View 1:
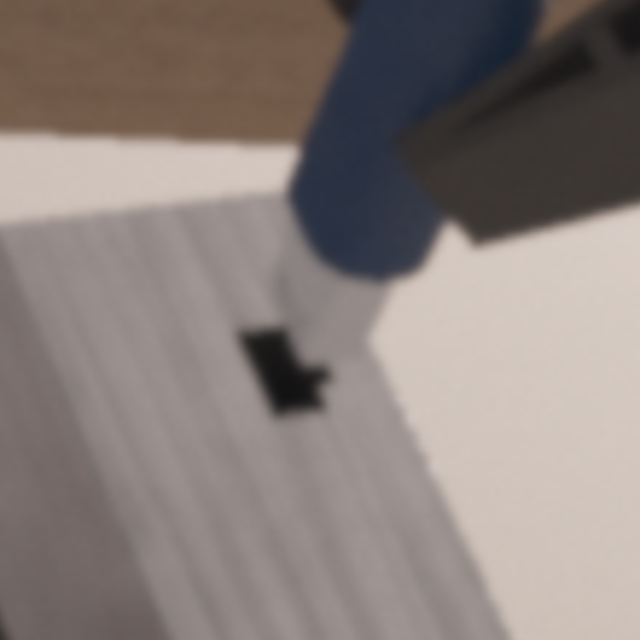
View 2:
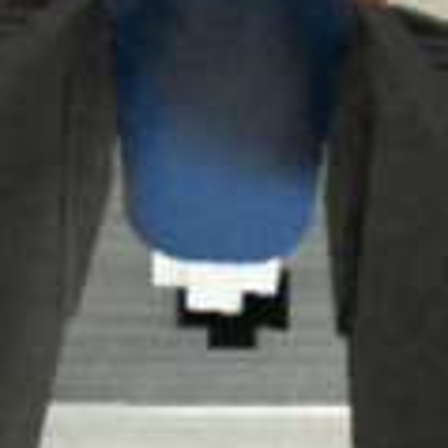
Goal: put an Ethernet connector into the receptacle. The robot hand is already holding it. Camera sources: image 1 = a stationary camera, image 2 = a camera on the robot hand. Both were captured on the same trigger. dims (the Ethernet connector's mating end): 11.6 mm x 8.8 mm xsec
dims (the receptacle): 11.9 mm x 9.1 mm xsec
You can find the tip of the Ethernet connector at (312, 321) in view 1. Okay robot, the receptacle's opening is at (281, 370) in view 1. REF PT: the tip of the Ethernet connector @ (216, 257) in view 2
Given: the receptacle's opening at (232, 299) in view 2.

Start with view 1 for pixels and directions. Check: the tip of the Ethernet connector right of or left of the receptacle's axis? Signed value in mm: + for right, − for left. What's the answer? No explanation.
0.8
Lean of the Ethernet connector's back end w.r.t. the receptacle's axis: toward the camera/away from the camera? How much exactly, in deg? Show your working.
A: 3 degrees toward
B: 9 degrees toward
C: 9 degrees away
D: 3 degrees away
If it were straight, the Ethernet connector would be seen about 43° from end-on
It's seen about 46° from end-on
Its back end leans 46 - 43 = 3° away from the camera, so its tip points toward the camera
Answer: D
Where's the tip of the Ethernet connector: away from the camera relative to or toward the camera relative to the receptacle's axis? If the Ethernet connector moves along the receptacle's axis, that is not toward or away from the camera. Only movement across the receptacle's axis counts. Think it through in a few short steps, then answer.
View 1: tip at (312, 321), receptacle at (281, 370)
View 2: tip at (216, 257), receptacle at (232, 299)
Let g be the gap along the axis, d the offset away from view 1's camera, and s the offset to the right in view 1
s ≈ 0.8 mm
In view 1 it looks 6.0 mm out along the axis: 0.67 g + 0.74 d = 6.0
In view 2 it looks 4.1 mm out along the axis: 0.38 g - 0.64 d - 0.67 s = 4.1
Solving: g = 10.2 mm, d = -1.2 mm
Answer: Toward
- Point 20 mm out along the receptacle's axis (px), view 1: (336, 250)
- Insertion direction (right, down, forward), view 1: [-0.29, 0.56, 0.77]
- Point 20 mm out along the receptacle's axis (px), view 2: (229, 216)
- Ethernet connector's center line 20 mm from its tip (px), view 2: (220, 169)
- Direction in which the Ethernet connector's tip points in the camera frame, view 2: [-0.08, 0.42, 0.90]
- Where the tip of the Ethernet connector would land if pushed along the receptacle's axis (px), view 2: (219, 297)
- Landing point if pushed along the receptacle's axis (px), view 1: (284, 381)
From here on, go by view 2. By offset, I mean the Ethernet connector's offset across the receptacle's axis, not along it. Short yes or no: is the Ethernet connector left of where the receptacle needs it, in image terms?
Yes
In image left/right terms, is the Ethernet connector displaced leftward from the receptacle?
Yes
